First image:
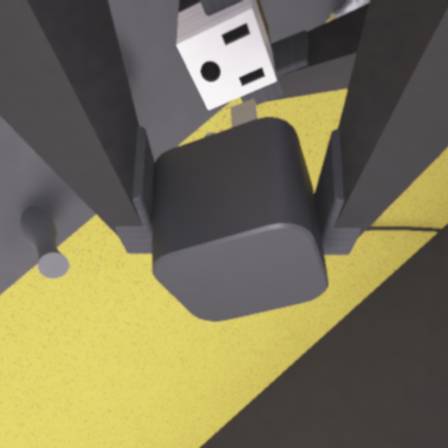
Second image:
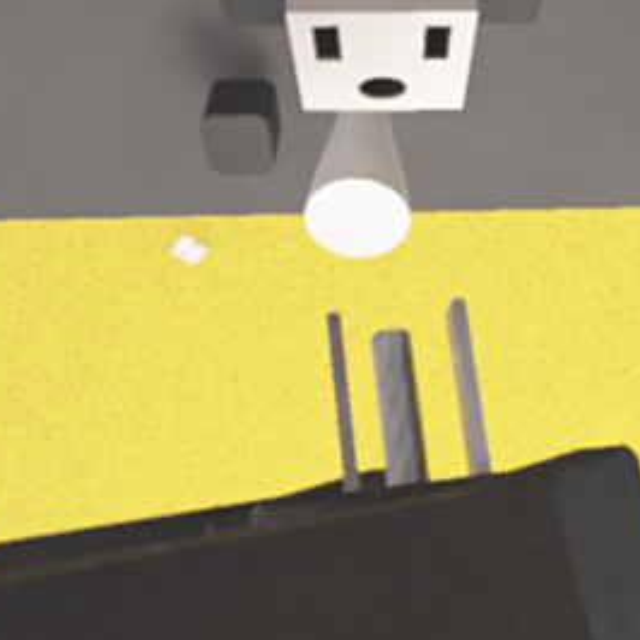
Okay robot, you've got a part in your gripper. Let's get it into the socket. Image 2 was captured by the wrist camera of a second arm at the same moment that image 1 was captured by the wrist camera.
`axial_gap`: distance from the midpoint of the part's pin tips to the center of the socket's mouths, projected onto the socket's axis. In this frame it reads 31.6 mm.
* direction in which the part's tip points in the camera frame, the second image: [-0.13, -0.94, 0.31]
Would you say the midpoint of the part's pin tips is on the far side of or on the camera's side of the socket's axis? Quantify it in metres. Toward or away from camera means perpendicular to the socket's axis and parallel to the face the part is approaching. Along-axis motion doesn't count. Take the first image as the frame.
0.001 m to the far side
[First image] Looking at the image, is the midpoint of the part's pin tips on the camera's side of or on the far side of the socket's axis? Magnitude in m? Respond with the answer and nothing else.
0.001 m to the far side
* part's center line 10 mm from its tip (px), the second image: [404, 413]
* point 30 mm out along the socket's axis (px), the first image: [231, 124]
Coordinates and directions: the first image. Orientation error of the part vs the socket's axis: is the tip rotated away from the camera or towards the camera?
towards
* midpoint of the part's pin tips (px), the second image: [392, 321]
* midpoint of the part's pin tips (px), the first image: [232, 131]
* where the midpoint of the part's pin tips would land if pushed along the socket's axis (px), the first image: [229, 66]
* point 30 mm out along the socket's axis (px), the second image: [385, 306]
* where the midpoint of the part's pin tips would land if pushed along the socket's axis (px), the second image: [388, 65]
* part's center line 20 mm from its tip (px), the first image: [237, 188]
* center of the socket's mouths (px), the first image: [228, 63]
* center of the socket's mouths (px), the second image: [382, 65]
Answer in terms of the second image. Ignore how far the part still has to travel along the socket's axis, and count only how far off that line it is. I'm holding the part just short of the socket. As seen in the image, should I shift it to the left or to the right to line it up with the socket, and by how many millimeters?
To the left, 1 mm
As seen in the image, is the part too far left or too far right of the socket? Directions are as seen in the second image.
Too far right
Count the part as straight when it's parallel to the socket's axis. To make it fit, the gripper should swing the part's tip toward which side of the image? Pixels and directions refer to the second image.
Right
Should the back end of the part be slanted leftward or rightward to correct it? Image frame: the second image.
It should be slanted leftward.
